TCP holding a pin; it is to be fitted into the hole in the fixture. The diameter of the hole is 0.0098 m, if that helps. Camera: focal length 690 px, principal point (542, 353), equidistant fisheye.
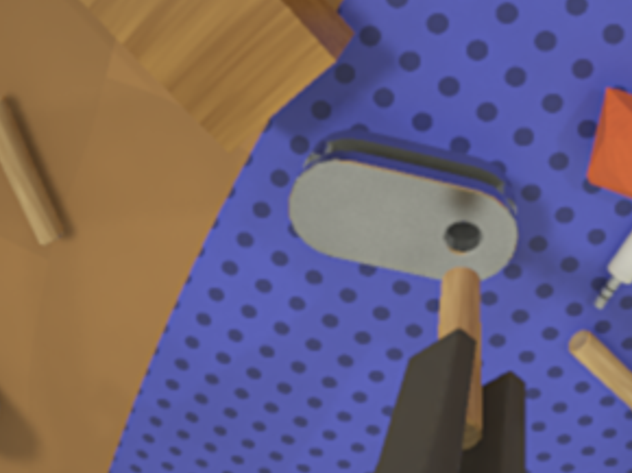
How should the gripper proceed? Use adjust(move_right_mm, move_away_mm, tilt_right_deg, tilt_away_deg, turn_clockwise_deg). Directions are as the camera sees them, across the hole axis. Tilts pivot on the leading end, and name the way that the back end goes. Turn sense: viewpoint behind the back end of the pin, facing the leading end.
adjust(-0.1, 0.1, 0, 0, 0)
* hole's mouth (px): (463, 238)
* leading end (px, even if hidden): (461, 281)
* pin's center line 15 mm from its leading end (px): (460, 319)
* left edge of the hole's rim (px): (444, 237)
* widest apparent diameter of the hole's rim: 37 px
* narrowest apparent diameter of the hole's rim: 31 px
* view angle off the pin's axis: 35°
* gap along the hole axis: 20.3 mm
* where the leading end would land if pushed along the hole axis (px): (463, 238)
